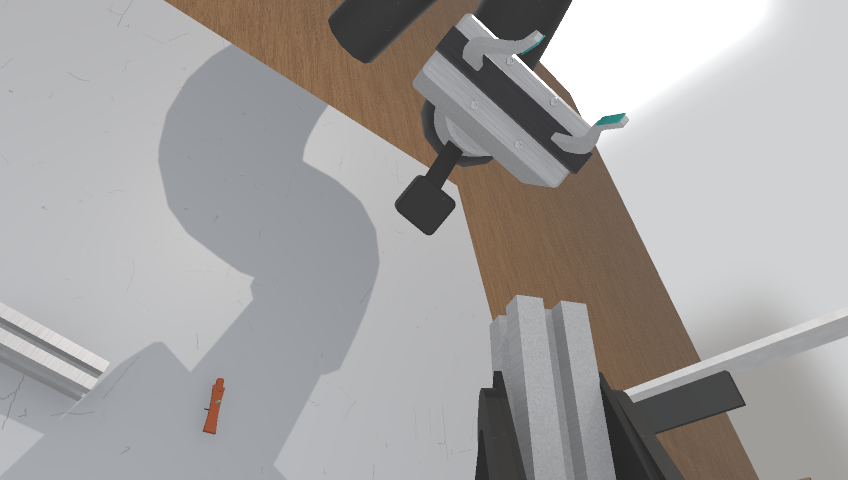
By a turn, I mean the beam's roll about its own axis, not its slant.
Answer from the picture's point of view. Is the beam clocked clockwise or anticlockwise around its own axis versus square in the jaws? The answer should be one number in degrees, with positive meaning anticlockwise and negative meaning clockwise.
-14
